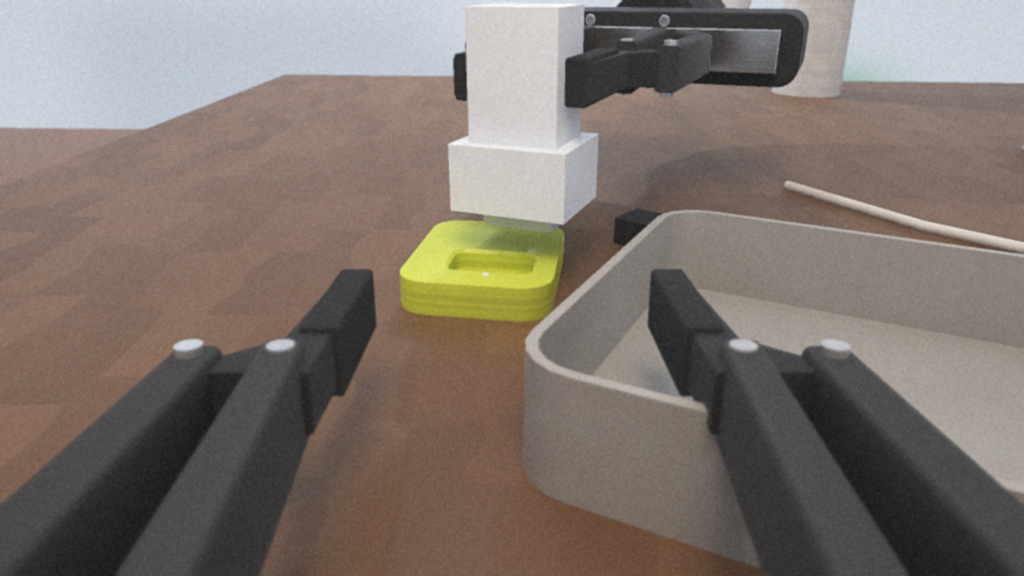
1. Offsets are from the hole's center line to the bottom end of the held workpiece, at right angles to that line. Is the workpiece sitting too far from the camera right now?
Yes
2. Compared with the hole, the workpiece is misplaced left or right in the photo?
Right
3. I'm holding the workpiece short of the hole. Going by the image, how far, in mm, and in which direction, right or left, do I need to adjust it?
10.9 mm, left
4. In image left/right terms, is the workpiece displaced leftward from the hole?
No
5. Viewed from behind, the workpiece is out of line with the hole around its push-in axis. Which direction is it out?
Clockwise
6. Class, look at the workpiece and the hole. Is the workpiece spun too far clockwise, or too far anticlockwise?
clockwise
